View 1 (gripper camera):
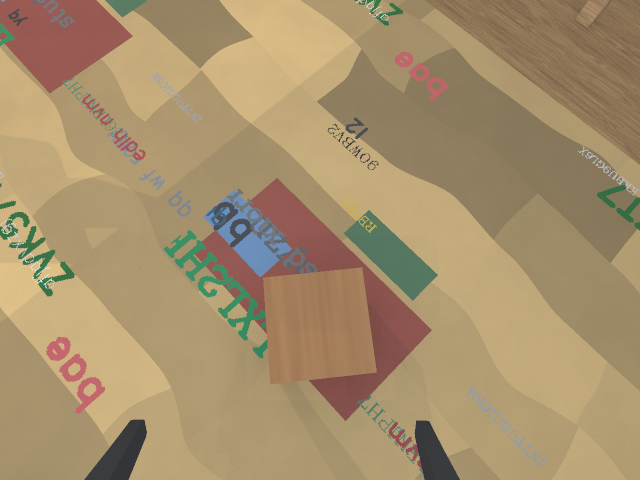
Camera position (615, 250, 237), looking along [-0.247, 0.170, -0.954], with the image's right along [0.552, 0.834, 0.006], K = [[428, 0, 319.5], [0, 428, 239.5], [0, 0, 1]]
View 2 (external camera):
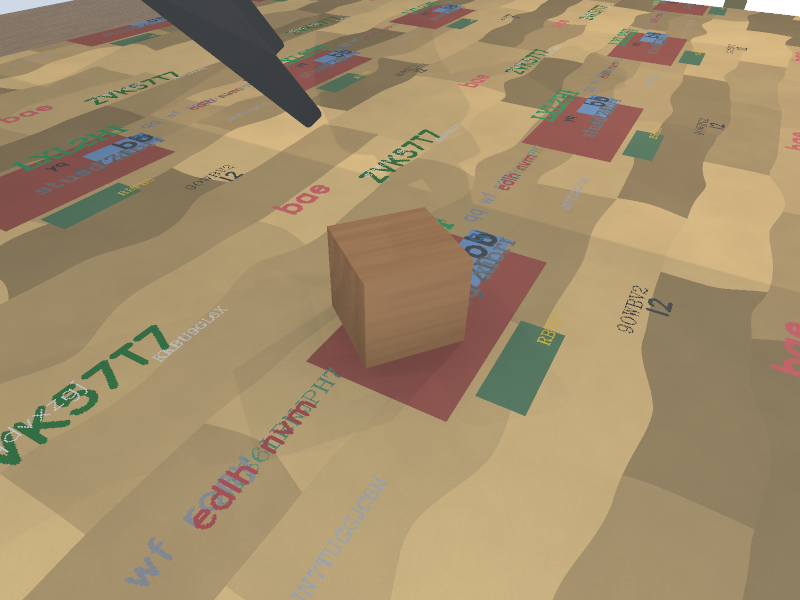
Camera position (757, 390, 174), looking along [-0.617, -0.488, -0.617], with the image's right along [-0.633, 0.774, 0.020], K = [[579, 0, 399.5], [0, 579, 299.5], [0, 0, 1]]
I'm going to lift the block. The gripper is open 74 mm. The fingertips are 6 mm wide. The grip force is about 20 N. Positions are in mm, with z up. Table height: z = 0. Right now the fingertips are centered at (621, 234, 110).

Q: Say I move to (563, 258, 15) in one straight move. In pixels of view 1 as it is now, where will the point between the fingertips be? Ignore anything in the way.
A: (275, 279)

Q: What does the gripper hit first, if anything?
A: The block

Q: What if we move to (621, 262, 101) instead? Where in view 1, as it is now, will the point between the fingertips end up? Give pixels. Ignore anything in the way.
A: (362, 367)

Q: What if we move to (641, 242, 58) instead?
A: (336, 444)
